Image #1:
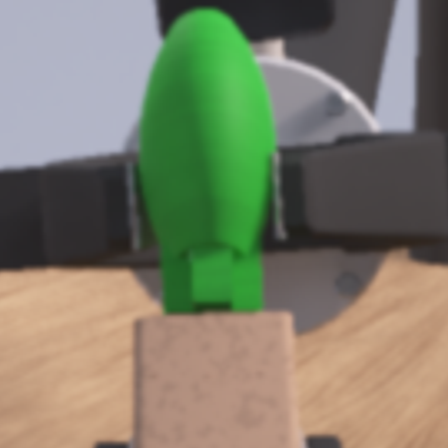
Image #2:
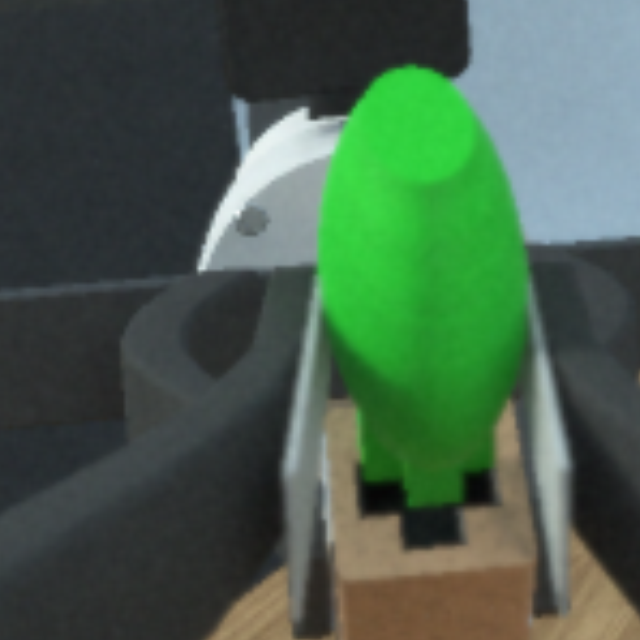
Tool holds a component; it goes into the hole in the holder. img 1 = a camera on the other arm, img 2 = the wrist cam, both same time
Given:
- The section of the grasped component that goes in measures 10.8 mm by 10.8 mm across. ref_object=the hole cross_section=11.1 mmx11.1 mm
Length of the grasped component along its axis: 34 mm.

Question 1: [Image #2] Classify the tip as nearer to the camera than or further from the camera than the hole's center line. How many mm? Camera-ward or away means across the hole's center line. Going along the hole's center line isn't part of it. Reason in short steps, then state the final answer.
Image #2: tip at (427, 456), hole at (427, 483)
Image #1: tip at (212, 316), hole at (213, 350)
Let g be the gap along the axis, d the offset away from image #2's camera, and s the offset to the right in image #2
s ≈ 0.0 mm
In image #2 it looks 2.2 mm out along the axis: 0.51 g + 0.86 d = 2.2
In image #1 it looks 3.7 mm out along the axis: 0.89 g + 0.46 d - 0.05 s = 3.7
Solving: g = 4.1 mm, d = 0.1 mm
Final answer: Further, 0.1 mm
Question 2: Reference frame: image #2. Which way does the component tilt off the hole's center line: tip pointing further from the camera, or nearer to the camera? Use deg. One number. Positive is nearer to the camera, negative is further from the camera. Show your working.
If it were straight, the component would be seen about 32° from end-on
It's seen about 43° from end-on
Its back end leans 43 - 32 = 11° further from the camera, so its tip points nearer to the camera
Final answer: 11
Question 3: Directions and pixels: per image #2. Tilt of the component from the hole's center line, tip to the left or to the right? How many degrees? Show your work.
Tip at (427, 456)
30 mm back along its center line: (418, 167)
If it were straight, that would be at (425, 222)
The difference has a component of 7.1 px to the left
At about 14.15 px/mm, that's 7.1 / 14.15 = 0.5 mm
Its back end leans asin(0.5 / 30) = 1° that way, so its tip points to the right
Final answer: Right, 1 deg
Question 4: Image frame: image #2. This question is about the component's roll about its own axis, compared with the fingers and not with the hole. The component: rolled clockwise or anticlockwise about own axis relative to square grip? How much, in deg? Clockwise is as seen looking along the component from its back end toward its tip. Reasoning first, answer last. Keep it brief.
Across its tip, its midline runs from (364, 462) to (489, 449)
Square in the fingers, that would run from (364, 457) to (490, 454)
So it's rolled about 7° anticlockwise
Final answer: Anticlockwise, 7 deg
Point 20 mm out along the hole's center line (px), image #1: (208, 196)
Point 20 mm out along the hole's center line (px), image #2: (426, 343)
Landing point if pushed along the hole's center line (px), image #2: (427, 482)
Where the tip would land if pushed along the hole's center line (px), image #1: (213, 350)
